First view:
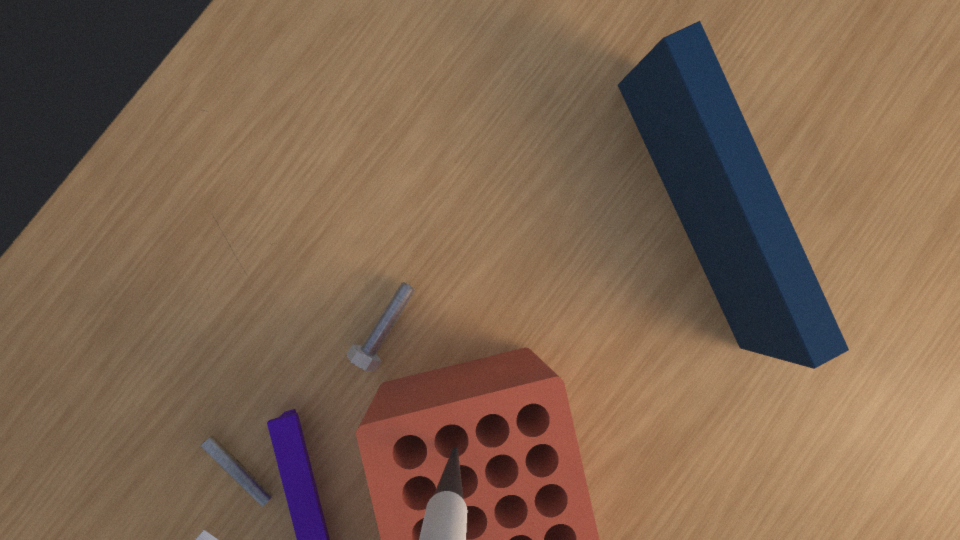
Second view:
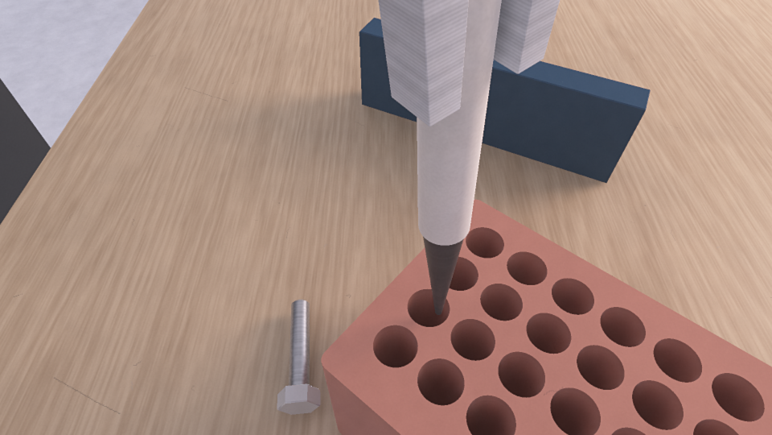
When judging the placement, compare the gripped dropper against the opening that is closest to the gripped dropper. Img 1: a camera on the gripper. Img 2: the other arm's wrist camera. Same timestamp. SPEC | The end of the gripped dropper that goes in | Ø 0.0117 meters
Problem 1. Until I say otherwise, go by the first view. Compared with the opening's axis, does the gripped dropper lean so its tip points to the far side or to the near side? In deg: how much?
far side, 1°

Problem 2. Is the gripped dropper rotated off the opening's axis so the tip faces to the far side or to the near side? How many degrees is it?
far side, 1°

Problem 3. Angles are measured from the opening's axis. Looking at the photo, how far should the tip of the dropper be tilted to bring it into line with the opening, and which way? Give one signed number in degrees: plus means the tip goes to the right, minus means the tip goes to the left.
-5°

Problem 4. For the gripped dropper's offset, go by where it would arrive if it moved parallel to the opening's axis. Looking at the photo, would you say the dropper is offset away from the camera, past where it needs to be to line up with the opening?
Yes

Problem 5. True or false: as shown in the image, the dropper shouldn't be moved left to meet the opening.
False

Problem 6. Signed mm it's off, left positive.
-1.4 mm
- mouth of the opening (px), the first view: [451, 441]
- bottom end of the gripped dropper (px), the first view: [455, 449]
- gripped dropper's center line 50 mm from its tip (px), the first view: [447, 508]
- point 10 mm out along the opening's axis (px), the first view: [452, 450]
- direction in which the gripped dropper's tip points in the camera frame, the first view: [0.00, 0.00, 1.00]
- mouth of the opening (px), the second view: [428, 307]
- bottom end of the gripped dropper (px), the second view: [438, 311]
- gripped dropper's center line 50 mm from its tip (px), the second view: [443, 228]
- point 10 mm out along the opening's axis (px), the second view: [430, 293]
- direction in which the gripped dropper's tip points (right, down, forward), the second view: [0.06, 0.60, 0.80]
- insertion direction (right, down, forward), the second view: [-0.01, 0.63, 0.77]
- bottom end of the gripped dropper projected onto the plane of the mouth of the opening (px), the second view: [438, 312]
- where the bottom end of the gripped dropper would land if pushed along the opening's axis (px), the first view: [455, 449]
